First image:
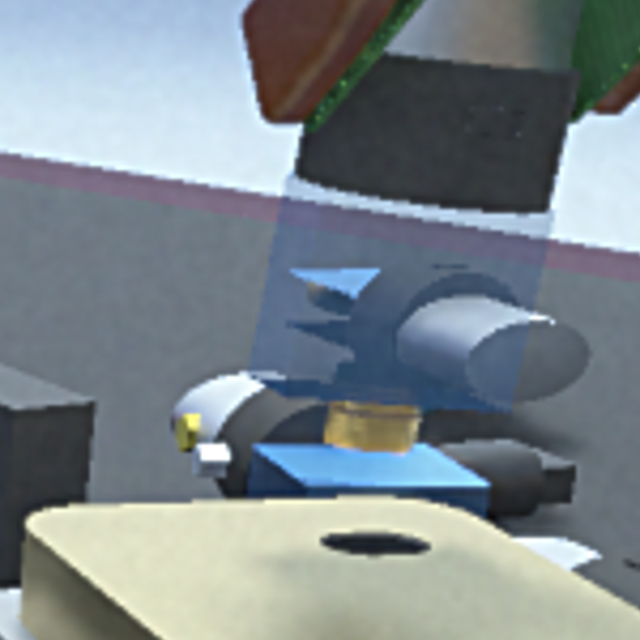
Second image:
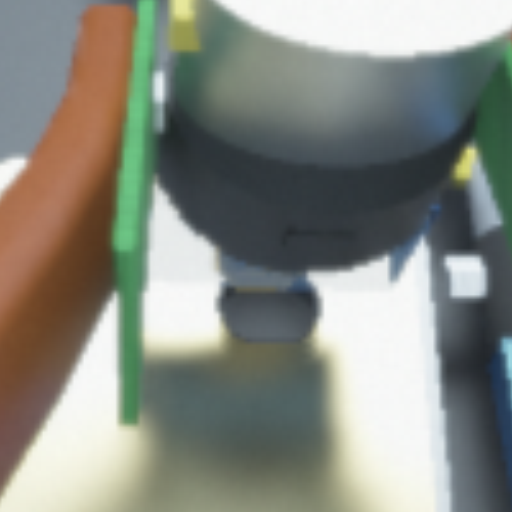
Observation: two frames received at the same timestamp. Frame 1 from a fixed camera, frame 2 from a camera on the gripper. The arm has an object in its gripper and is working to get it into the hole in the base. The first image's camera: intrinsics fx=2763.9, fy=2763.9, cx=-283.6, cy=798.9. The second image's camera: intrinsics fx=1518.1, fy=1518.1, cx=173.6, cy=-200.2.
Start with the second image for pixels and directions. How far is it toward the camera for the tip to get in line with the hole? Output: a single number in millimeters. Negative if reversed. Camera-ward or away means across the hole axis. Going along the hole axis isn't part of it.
0.5
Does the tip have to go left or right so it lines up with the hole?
right
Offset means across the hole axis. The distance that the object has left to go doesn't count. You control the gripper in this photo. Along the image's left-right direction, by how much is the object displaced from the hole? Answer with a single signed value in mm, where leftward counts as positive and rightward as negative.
+2.3 mm
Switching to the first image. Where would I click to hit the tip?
(367, 445)
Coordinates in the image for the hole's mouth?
(374, 543)
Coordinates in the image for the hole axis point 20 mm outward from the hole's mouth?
(397, 377)
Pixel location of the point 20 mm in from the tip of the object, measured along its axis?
(403, 275)
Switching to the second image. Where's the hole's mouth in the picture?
(269, 304)
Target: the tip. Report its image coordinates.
(256, 261)
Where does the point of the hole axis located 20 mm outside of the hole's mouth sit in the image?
(280, 242)
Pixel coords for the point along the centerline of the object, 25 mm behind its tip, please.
(290, 174)
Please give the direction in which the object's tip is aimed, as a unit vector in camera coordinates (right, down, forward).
[-0.10, 0.61, 0.79]
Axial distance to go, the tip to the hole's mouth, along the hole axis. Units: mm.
11.8 mm
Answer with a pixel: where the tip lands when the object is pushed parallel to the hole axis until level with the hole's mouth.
(251, 296)
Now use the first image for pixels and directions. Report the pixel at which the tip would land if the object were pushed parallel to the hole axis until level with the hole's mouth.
(354, 541)
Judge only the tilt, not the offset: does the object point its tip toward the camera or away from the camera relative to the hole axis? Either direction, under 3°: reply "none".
none
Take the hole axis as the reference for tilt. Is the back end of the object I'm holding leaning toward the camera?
No.
